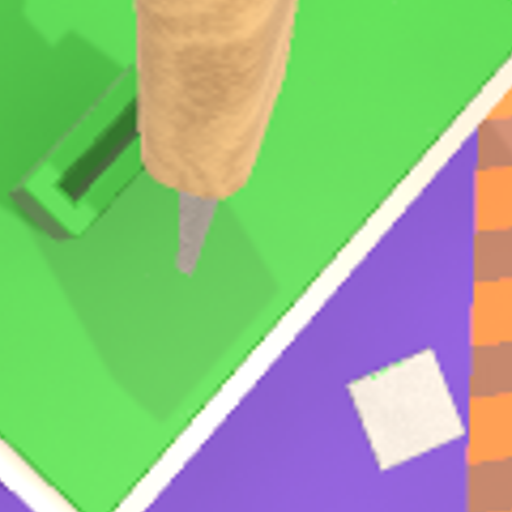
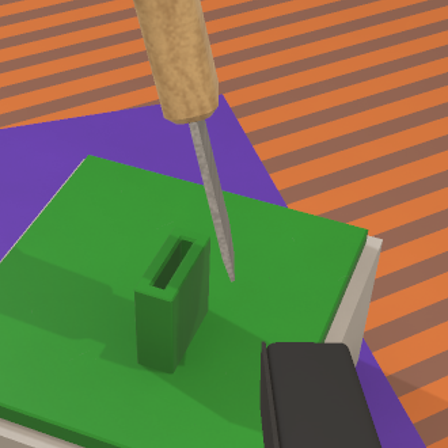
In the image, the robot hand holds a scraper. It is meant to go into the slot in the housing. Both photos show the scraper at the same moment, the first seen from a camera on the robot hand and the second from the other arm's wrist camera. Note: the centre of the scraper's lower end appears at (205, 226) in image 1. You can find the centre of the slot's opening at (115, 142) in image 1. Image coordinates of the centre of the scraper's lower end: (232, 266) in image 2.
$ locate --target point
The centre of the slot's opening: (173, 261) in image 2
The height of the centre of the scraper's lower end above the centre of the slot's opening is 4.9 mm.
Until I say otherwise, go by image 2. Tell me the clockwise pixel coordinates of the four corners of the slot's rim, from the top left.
(181, 237), (193, 240), (164, 287), (152, 284)
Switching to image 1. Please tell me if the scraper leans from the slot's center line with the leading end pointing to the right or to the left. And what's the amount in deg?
8.6 degrees right
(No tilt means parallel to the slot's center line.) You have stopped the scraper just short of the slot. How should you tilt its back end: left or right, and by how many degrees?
Right, 8.6°
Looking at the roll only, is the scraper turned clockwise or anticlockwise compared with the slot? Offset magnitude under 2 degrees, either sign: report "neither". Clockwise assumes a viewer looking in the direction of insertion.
anticlockwise
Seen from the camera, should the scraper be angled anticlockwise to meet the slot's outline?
No
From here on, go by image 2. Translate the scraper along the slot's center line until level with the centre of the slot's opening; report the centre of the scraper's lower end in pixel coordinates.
(231, 280)
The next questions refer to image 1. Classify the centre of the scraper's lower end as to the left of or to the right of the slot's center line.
right
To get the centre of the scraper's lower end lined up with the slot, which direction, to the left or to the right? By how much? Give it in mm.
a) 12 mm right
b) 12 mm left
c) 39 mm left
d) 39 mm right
b
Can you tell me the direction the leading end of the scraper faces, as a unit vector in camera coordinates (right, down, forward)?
[0.00, 0.44, 0.90]
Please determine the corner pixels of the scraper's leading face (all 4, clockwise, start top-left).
(218, 177), (225, 180), (191, 275), (185, 273)
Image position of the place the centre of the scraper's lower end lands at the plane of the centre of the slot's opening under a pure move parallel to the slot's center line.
(199, 226)
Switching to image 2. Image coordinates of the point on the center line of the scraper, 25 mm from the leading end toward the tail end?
(211, 181)
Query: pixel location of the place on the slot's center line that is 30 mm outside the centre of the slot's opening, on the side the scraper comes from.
(173, 172)
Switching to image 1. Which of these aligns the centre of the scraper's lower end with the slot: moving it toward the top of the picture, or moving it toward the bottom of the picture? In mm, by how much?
12 mm up
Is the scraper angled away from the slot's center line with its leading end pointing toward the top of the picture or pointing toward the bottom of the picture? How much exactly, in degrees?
16.0 degrees down
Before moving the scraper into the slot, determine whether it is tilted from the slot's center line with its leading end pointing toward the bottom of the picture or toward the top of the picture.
down
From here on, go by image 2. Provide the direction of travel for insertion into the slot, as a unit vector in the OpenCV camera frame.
[-0.03, 0.70, 0.71]
